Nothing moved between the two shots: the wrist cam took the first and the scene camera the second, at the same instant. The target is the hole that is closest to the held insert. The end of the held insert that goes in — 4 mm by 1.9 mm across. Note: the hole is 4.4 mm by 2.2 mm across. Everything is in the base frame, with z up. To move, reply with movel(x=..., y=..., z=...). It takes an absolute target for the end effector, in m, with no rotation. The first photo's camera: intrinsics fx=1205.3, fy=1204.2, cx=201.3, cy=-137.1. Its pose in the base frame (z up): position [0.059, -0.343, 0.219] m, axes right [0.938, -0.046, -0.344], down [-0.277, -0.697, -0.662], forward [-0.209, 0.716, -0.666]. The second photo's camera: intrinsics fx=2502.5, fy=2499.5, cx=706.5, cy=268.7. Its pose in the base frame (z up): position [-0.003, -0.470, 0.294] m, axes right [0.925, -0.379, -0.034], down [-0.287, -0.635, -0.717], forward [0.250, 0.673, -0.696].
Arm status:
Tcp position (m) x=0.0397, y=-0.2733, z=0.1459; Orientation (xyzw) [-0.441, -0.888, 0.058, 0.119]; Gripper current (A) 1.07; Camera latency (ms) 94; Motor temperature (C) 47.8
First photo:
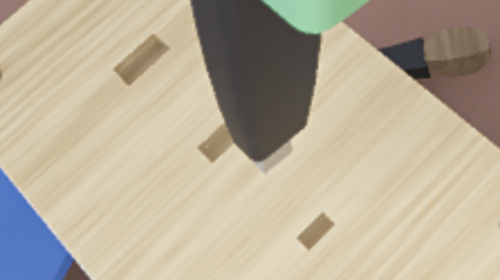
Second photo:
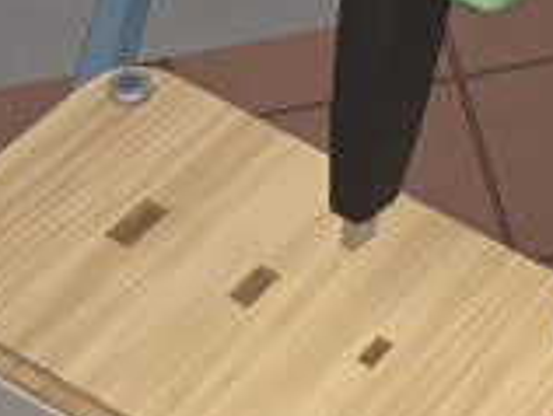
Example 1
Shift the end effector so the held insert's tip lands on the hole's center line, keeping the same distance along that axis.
movel(x=0.0406, y=-0.2746, z=0.1457)
